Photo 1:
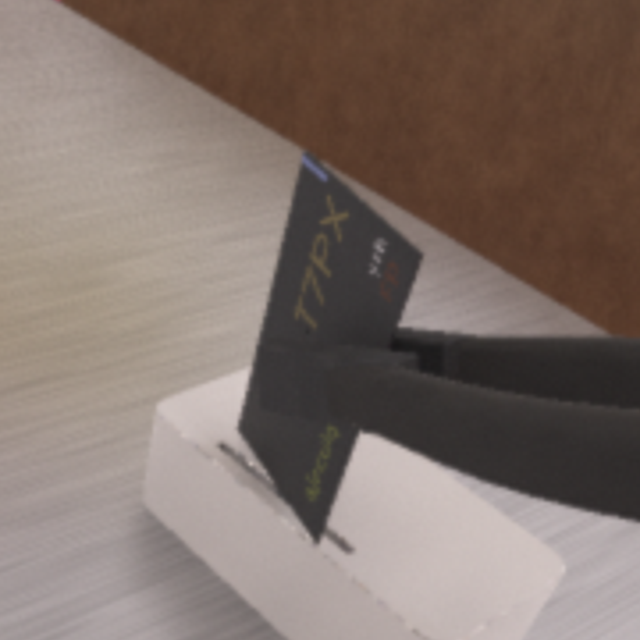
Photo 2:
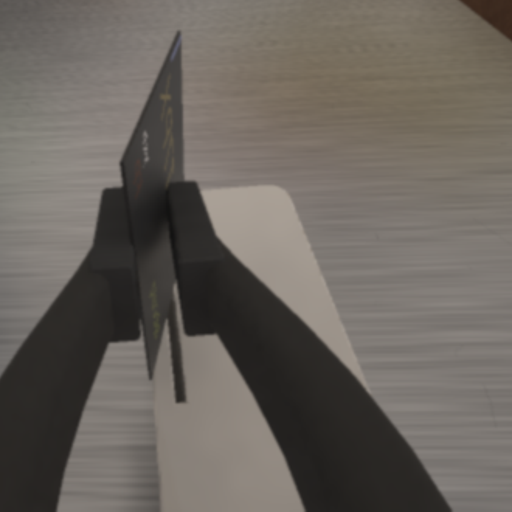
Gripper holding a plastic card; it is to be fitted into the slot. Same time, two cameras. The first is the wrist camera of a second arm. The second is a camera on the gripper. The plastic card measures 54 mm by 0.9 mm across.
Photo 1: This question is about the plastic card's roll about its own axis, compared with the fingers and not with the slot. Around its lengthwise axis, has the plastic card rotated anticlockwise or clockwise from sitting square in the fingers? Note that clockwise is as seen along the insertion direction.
clockwise
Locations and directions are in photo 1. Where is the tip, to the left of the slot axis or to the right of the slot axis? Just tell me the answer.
left
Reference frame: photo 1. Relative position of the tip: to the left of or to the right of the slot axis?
left
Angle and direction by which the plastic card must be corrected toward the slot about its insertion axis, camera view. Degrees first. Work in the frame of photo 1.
17.4° counterclockwise
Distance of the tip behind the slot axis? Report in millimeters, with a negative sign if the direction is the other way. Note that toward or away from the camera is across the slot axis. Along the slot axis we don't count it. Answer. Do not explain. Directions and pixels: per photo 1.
2.0
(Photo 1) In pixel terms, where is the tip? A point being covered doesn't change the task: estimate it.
(275, 484)
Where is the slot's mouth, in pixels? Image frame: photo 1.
(283, 495)
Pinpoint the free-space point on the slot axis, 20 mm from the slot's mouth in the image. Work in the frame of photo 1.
(299, 441)
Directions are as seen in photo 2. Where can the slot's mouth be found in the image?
(171, 312)
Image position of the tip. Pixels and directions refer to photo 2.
(169, 300)
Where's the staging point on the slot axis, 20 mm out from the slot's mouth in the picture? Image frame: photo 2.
(169, 277)
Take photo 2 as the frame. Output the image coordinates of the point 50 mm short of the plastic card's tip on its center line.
(163, 196)
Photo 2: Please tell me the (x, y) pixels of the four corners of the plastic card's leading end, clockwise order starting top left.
(182, 241), (184, 241), (153, 376), (150, 375)
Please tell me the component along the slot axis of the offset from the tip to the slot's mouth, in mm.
1.5 mm
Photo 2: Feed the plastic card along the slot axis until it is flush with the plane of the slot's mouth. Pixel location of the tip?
(169, 303)
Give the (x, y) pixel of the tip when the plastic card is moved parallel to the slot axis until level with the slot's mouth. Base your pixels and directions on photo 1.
(274, 488)
